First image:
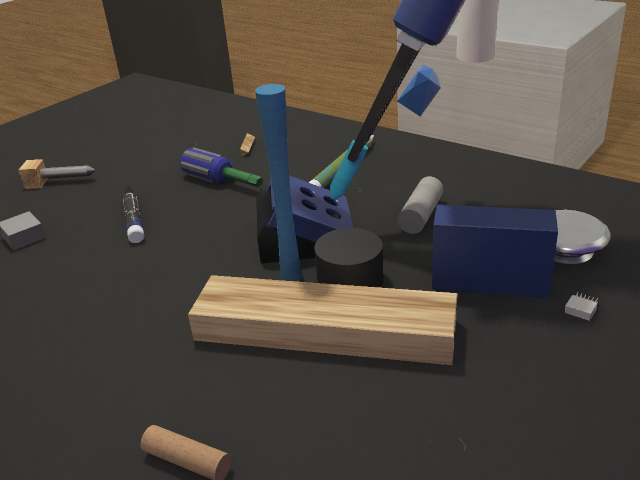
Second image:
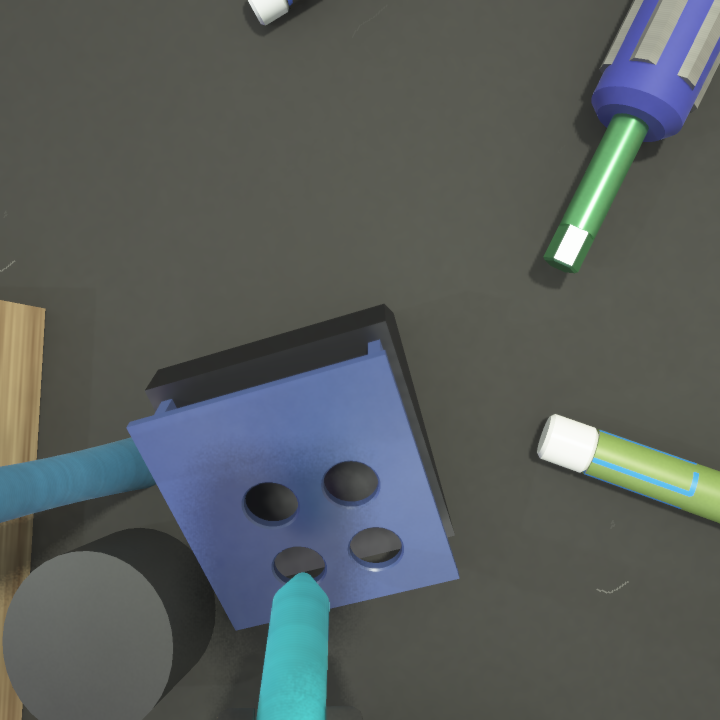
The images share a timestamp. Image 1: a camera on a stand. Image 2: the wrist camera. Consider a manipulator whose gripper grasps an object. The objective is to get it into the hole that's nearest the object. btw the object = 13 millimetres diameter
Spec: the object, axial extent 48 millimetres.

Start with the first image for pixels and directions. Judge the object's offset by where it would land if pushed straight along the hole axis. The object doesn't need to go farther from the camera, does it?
No, it doesn't.

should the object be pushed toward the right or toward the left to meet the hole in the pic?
toward the right

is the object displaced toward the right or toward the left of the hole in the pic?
toward the left

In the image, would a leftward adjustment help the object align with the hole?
No
